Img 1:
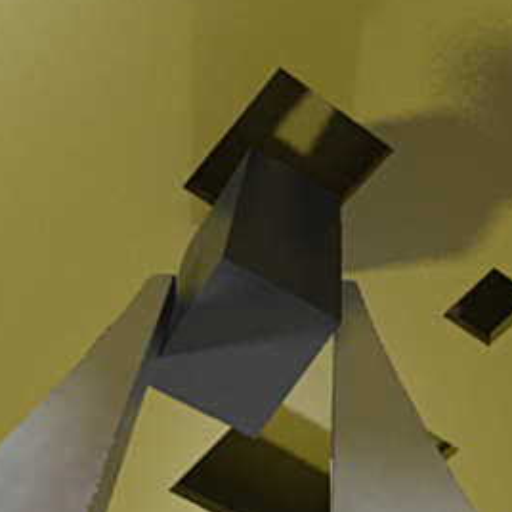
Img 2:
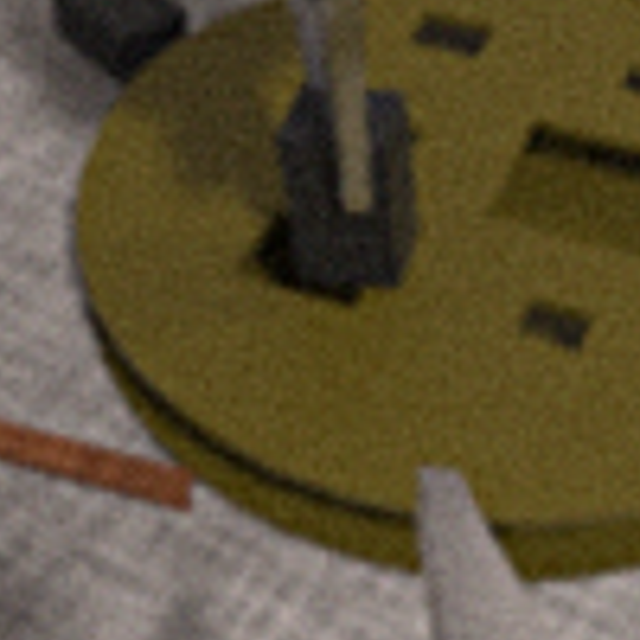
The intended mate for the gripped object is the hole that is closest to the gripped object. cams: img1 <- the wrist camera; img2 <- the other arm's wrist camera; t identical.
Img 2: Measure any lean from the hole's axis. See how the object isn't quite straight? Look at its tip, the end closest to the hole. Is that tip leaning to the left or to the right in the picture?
Right
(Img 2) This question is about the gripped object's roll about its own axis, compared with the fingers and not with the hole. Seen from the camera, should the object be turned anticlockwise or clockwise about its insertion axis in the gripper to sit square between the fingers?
Anticlockwise
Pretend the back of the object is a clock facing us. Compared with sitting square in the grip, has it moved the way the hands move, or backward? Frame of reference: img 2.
It has moved the way the hands move, 30.0°.
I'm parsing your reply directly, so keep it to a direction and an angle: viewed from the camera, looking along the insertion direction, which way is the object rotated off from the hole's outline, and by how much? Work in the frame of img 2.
counterclockwise 6.0°
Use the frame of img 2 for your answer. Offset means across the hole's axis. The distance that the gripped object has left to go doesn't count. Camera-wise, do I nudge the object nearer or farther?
farther
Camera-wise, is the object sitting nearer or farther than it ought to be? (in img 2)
nearer
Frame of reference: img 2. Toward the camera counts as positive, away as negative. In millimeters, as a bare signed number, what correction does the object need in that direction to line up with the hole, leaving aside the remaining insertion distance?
-1
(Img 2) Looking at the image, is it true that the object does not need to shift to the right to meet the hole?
Yes
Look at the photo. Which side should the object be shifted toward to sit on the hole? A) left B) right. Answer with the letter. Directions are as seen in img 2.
A
